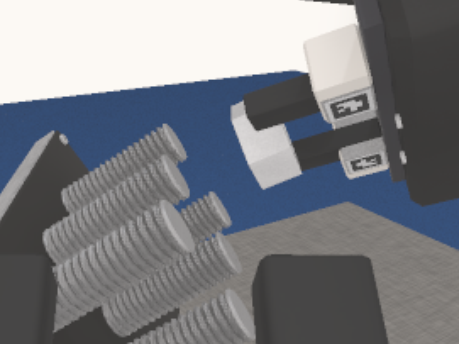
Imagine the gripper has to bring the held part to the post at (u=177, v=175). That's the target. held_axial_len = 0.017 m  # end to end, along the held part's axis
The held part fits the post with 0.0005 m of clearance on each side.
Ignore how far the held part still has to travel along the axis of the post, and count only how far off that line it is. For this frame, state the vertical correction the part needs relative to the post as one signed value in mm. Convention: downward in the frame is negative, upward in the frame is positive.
+5 mm

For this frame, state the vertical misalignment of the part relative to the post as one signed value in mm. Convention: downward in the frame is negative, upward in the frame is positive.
-5 mm

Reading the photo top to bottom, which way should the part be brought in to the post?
Toward the top

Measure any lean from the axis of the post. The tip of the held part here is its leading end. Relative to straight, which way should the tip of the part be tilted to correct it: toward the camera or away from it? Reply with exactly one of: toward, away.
toward

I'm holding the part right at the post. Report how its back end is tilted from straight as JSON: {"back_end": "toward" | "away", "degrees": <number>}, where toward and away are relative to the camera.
{"back_end": "toward", "degrees": 2.5}

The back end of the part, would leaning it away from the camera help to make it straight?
Yes

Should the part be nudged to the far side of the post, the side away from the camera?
No

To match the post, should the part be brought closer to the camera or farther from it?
Closer

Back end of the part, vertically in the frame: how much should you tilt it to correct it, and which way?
8.7°, up

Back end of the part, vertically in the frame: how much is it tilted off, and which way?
8.7°, down

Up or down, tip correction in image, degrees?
Down 8.7°
